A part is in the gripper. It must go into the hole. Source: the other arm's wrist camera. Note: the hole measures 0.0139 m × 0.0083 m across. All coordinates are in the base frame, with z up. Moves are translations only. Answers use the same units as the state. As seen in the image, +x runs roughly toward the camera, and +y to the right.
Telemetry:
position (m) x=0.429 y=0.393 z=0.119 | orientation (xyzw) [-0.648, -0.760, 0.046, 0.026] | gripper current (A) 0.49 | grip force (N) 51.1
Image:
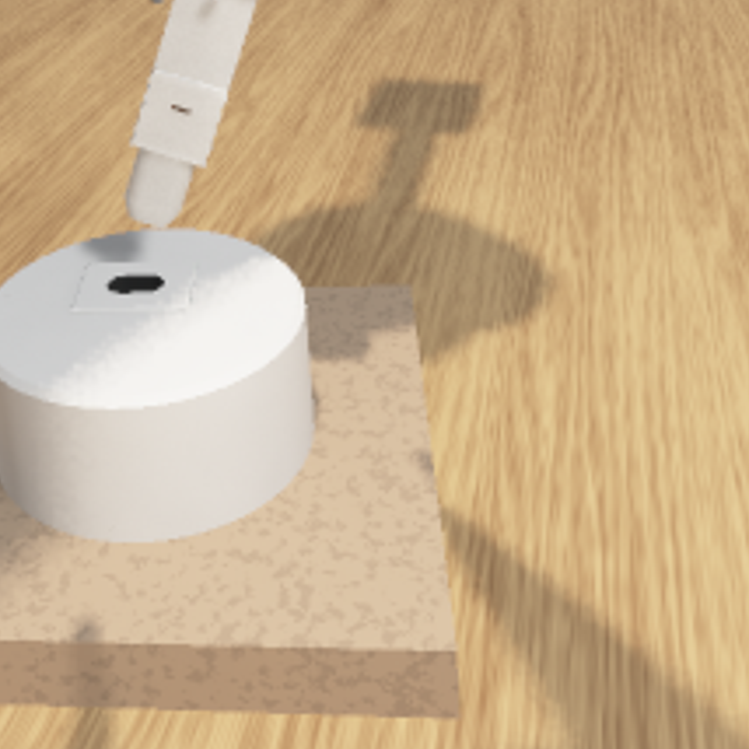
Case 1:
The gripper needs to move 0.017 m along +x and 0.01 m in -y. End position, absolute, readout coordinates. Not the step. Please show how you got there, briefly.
Now at x=0.429 y=0.393 z=0.119
Move by x=0.017 y=-0.010 z=0.000
x: 0.429 + 0.017 = 0.446
y: 0.393 - 0.010 = 0.383
z: 0.119 + 0.000 = 0.119
Final answer: x=0.446 y=0.383 z=0.119

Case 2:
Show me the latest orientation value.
[-0.648, -0.760, 0.046, 0.026]
